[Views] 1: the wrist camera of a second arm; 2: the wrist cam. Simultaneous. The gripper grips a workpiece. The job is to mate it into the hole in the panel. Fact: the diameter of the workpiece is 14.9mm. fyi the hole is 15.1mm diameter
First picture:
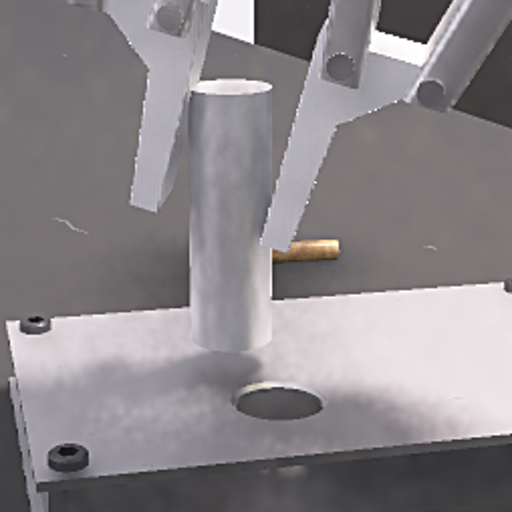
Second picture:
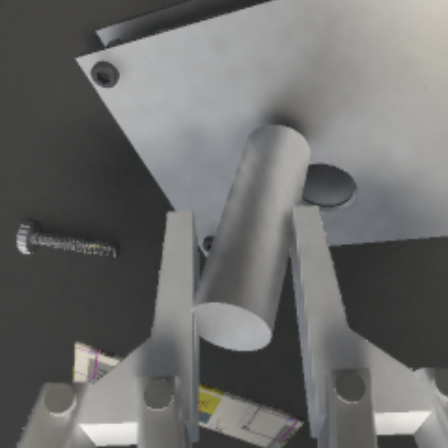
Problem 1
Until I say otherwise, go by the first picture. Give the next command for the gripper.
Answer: Shift the workpiece 9 mm right and 17 mm closer to the camera. Then push it straight in.
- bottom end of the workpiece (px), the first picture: [231, 336]
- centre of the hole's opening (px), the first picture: [278, 400]
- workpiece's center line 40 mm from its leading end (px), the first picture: [230, 123]
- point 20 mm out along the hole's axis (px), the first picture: [279, 290]
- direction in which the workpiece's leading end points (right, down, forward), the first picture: [0.01, 0.97, 0.25]
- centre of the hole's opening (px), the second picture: [323, 188]
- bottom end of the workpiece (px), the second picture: [277, 150]
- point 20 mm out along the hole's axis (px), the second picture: [311, 250]
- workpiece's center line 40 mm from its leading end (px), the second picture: [237, 296]
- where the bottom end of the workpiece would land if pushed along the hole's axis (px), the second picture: [281, 135]
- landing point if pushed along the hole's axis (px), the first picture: [231, 363]

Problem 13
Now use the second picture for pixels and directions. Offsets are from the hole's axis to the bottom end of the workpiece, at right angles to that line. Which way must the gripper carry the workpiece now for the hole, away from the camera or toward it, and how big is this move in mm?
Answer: Away from the camera, 14 mm.
